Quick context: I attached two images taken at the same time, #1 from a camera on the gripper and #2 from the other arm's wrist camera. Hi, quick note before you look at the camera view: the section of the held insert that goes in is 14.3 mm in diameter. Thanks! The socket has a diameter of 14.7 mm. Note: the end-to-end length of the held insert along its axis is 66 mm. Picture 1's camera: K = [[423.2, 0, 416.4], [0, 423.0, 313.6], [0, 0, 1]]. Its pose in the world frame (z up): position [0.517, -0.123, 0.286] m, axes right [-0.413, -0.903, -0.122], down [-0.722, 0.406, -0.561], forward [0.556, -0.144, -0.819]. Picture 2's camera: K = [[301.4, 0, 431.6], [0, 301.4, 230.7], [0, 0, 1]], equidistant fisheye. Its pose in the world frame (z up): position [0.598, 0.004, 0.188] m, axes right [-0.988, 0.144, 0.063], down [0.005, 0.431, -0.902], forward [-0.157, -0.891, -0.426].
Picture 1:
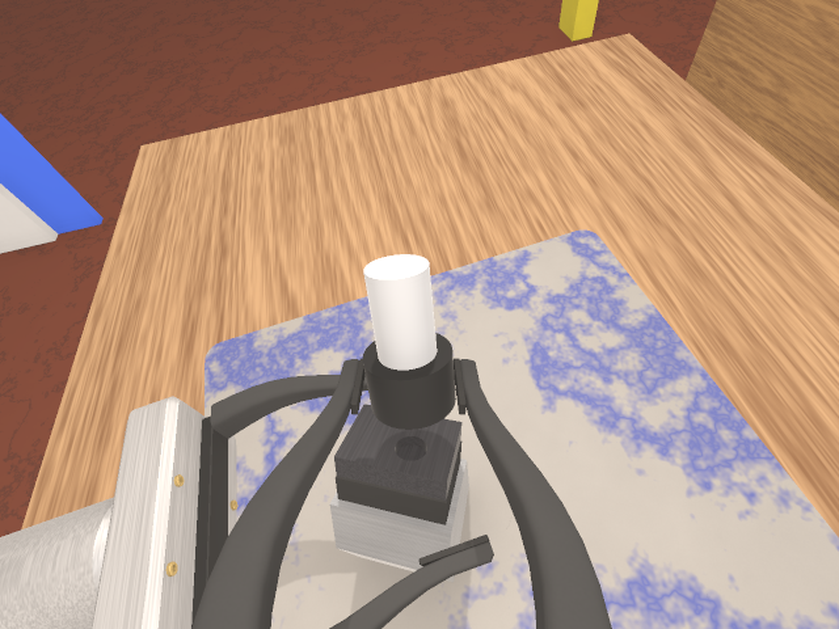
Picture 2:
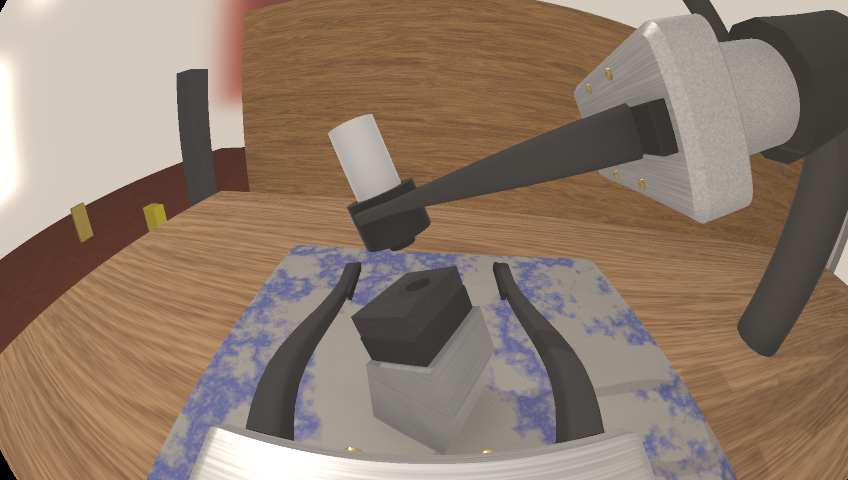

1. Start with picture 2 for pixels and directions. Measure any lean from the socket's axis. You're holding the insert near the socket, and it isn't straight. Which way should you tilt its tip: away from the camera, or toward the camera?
toward
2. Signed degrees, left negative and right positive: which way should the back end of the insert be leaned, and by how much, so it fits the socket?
+3°
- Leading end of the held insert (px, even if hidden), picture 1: (414, 409)
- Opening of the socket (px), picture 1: (411, 448)
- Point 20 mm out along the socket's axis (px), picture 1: (410, 414)
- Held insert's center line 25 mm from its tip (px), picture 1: (408, 361)
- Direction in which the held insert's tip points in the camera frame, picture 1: [0.10, 0.88, 0.47]
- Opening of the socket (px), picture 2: (418, 284)
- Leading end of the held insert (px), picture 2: (403, 244)
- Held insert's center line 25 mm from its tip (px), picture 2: (383, 200)
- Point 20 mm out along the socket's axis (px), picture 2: (403, 250)
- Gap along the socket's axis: 22.4 mm
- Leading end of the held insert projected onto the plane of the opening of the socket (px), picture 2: (418, 283)
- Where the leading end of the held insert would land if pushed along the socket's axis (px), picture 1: (414, 448)
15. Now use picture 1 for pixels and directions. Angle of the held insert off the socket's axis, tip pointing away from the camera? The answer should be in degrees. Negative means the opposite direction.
0
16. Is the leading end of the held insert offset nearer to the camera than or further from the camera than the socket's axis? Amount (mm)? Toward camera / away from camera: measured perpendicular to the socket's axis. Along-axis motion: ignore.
0.0 mm
